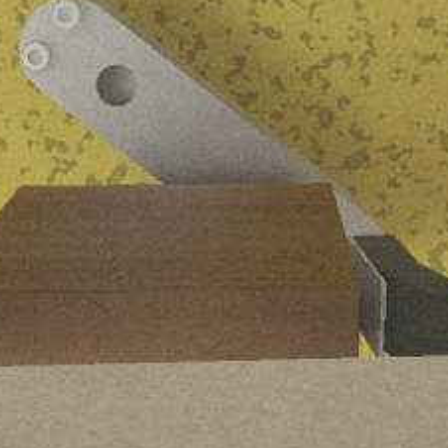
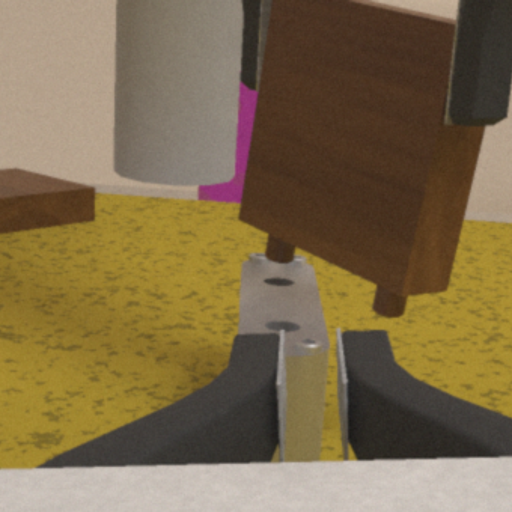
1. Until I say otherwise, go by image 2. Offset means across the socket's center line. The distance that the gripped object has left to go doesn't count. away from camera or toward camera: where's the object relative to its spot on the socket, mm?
away from camera, 5.2 mm
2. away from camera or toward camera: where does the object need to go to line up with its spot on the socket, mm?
toward camera, 5.2 mm
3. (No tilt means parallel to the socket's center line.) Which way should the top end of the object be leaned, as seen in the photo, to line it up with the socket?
Left
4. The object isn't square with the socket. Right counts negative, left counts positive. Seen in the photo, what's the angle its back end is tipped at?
-6°
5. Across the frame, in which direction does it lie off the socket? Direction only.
right
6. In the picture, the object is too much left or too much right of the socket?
Too much right
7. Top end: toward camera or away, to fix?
away
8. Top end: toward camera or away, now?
toward
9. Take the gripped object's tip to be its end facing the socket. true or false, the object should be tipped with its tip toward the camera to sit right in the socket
true
